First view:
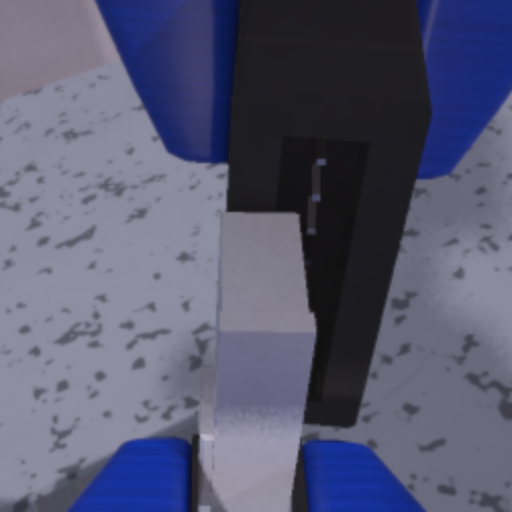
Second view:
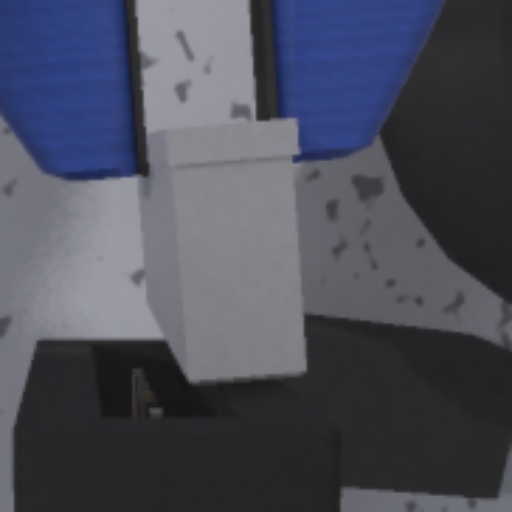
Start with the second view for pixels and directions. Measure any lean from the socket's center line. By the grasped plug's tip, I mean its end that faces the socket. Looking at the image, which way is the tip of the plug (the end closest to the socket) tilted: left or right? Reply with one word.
right

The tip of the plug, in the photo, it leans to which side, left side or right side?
right

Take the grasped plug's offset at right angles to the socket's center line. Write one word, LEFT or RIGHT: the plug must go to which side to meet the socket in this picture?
LEFT

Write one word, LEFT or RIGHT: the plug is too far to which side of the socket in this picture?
RIGHT

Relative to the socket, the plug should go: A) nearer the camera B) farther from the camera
A

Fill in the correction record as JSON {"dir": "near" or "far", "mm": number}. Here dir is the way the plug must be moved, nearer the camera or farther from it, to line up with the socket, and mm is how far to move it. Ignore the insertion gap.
{"dir": "near", "mm": 8.0}

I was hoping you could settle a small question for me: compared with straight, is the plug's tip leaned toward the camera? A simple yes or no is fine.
No
